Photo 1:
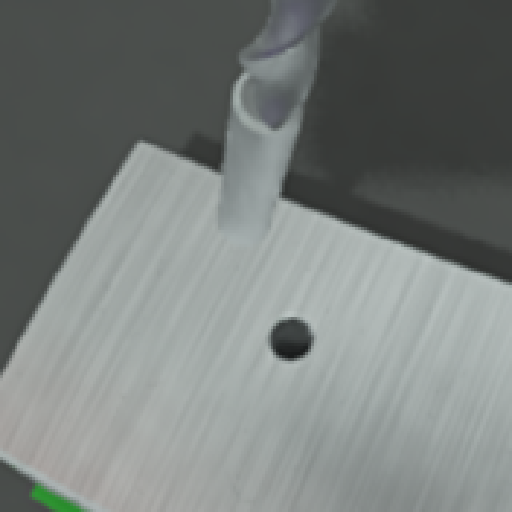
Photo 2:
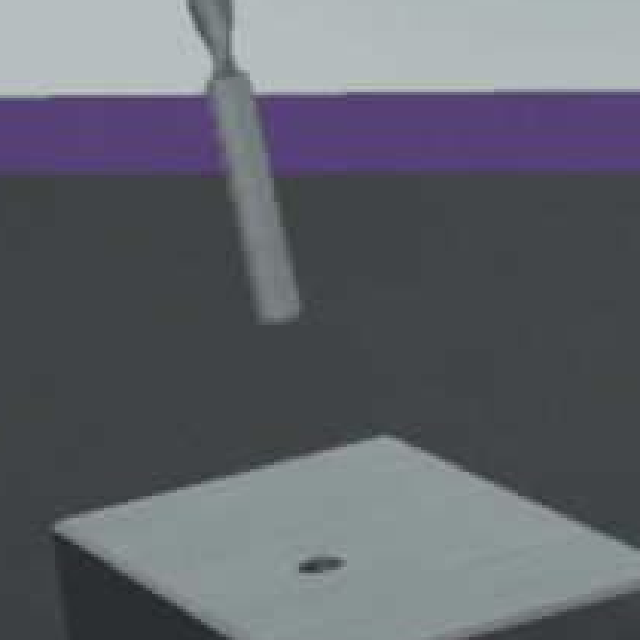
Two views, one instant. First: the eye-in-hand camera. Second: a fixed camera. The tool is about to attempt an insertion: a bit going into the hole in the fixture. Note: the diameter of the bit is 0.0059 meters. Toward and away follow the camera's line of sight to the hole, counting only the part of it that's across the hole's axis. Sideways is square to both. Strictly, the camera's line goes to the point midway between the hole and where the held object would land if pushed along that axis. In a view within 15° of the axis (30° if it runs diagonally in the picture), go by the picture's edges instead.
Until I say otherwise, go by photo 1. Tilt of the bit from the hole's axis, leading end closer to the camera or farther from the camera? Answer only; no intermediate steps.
Farther

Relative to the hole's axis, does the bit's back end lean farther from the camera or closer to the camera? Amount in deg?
Closer, 16°

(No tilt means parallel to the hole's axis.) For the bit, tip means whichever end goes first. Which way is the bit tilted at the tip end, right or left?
Left

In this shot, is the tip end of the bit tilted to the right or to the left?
It's tilted to the left.

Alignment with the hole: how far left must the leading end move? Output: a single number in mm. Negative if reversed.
1

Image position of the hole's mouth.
(290, 337)

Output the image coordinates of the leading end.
(243, 221)

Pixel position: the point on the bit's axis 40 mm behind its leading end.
(279, 55)

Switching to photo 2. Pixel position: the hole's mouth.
(319, 563)

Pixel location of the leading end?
(280, 321)

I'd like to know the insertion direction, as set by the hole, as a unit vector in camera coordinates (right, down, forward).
[0.14, 0.97, 0.19]

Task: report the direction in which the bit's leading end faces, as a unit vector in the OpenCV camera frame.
[0.21, 0.97, -0.13]

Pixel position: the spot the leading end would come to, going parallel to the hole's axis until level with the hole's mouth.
(315, 564)

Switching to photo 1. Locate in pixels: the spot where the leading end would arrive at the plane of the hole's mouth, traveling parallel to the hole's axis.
(294, 336)

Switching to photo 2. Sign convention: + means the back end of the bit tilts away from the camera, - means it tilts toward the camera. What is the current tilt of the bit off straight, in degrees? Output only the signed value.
+19

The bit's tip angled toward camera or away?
toward
